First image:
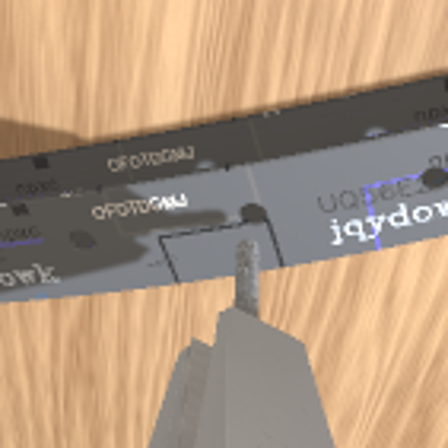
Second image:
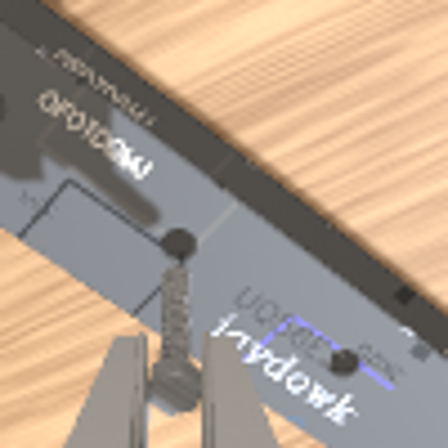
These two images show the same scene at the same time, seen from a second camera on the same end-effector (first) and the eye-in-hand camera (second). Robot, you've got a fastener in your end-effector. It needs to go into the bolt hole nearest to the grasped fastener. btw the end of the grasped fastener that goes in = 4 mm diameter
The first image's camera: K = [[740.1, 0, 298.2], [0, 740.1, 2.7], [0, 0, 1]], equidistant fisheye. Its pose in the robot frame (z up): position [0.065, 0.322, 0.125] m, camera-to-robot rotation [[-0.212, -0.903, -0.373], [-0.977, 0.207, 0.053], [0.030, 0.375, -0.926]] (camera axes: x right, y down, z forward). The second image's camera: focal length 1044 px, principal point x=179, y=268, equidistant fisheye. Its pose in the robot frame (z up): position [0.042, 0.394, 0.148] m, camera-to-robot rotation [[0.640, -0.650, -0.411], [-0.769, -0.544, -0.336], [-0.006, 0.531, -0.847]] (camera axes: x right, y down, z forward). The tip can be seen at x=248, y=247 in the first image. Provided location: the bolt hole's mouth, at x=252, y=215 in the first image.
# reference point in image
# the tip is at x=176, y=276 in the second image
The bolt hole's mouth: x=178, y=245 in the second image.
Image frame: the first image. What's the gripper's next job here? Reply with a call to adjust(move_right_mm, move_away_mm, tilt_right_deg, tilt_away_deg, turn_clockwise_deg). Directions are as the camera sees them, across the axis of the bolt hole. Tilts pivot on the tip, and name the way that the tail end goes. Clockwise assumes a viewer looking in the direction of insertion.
adjust(0.4, 0.1, 0, 0, 0)
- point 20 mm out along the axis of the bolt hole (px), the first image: x=249, y=290
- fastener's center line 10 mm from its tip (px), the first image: x=247, y=286
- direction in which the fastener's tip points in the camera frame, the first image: [-0.03, -0.38, 0.93]
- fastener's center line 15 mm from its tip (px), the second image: x=175, y=341
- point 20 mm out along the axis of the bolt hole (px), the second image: x=177, y=324
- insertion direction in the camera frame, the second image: [0.01, -0.53, 0.85]
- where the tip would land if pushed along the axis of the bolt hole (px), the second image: x=177, y=242
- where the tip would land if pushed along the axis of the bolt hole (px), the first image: x=249, y=215

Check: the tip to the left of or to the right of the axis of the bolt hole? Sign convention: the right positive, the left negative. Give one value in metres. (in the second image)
-0.0001

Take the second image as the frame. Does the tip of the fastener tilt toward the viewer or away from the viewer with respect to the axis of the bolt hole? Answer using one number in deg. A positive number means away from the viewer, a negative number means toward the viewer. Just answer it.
0
